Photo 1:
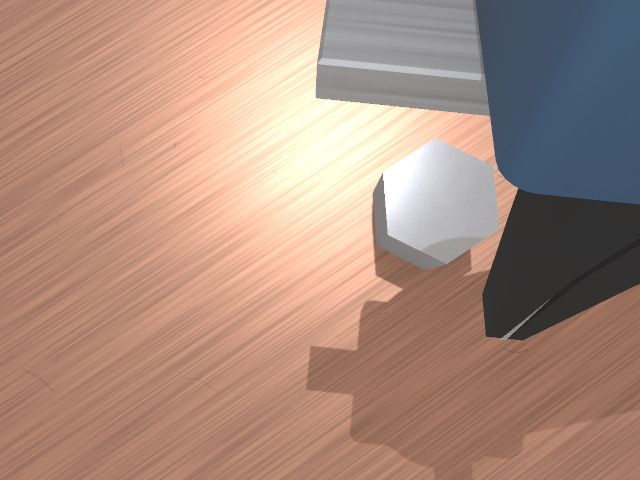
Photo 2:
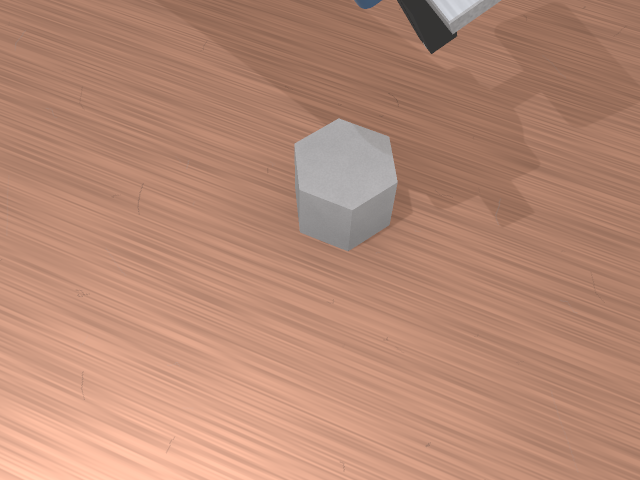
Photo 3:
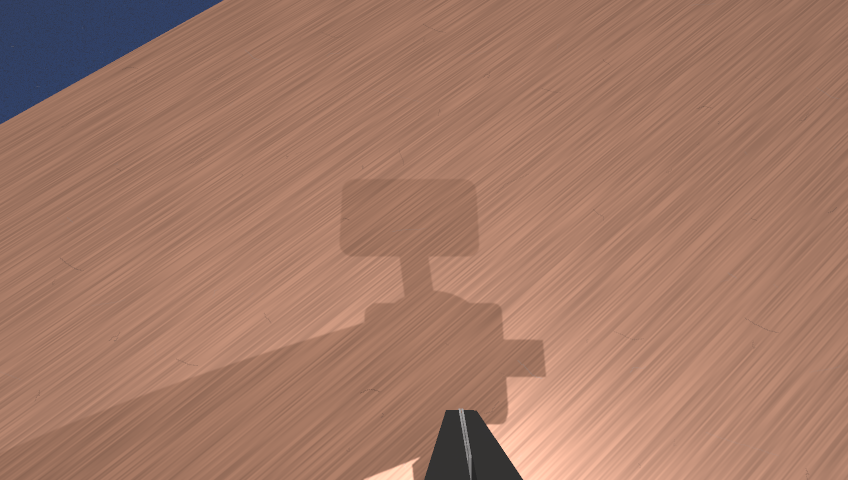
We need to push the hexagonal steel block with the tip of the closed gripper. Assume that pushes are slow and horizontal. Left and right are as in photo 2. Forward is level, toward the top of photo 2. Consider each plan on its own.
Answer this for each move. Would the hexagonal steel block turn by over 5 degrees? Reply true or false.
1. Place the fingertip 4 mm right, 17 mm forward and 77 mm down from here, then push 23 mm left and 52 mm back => true
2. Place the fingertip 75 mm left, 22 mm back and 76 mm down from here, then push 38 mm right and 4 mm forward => true
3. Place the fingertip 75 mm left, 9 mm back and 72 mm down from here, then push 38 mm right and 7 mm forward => true
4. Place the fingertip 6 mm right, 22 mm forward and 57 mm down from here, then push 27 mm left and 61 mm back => true
